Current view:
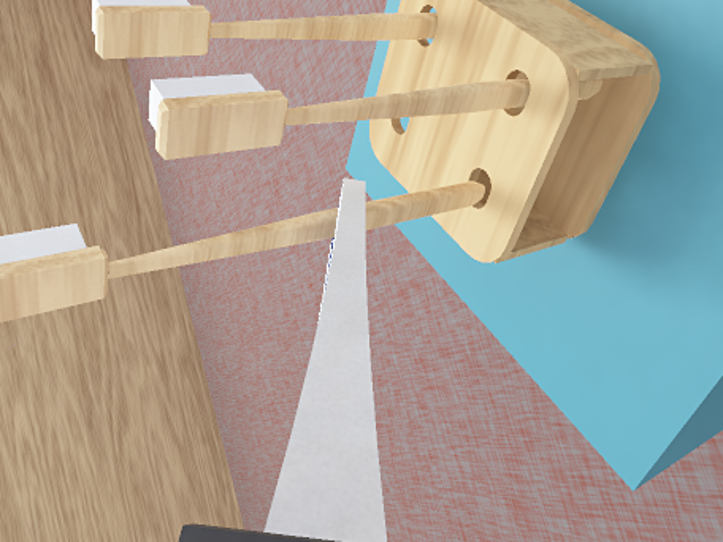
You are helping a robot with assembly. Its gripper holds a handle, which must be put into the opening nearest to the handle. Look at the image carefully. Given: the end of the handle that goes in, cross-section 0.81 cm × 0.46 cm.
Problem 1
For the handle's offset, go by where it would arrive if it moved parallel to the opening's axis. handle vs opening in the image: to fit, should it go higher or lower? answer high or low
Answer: high
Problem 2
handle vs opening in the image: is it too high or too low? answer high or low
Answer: low
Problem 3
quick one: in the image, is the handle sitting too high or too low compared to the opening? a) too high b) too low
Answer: b
